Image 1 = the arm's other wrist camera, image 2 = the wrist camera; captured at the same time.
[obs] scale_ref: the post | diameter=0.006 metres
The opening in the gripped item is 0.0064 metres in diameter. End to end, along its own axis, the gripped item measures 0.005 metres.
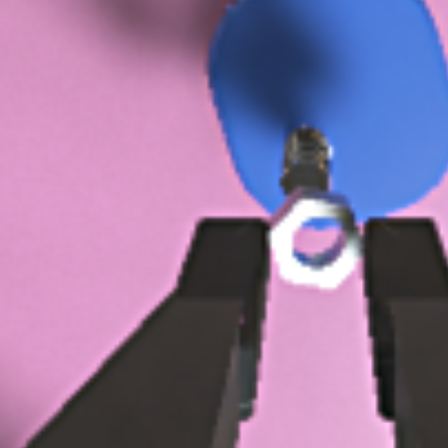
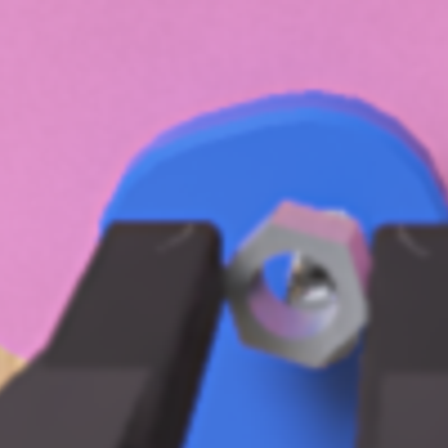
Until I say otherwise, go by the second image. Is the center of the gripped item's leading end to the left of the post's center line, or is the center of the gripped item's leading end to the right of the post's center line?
left
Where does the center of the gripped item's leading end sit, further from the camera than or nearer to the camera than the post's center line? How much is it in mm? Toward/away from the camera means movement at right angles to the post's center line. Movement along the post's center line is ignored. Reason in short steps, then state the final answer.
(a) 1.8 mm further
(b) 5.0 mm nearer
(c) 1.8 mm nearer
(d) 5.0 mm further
The second image: leading end at (307, 270), post at (319, 330)
The first image: leading end at (312, 228), post at (305, 183)
Let g be the gap along the axis, d the offset away from the second image's camera, and s the offset to the right in the second image
s ≈ -1.5 mm
In the second image it looks -4.2 mm out along the axis: 0.42 g + 0.91 d + 0.01 s = -4.2
In the first image it looks 5.2 mm out along the axis: 0.27 g - 0.96 d - 0.11 s = 5.2
Solving: g = 0.9 mm, d = -5.0 mm
So: b
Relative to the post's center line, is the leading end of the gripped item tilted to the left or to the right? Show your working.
Leading end at (307, 270)
10 mm back along its center line: (278, 322)
If it were straight, that would be at (297, 328)
The difference has a component of 19.8 px to the left
At about 14.97 px/mm, that's 19.8 / 14.97 = 1.3 mm
Its rear end leans asin(1.3 / 10) = 7° that way, so its leading end points to the right
So: right
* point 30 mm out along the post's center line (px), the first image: (302, 272)
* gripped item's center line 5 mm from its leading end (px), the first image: (318, 243)
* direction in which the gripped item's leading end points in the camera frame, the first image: [-0.12, -0.28, 0.95]
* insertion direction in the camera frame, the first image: [0.01, -0.25, 0.97]
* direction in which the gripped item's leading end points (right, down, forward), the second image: [0.14, -0.30, 0.94]
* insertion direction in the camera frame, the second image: [0.01, -0.33, 0.94]
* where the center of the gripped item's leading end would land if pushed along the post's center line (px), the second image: (307, 266)
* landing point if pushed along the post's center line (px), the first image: (312, 226)
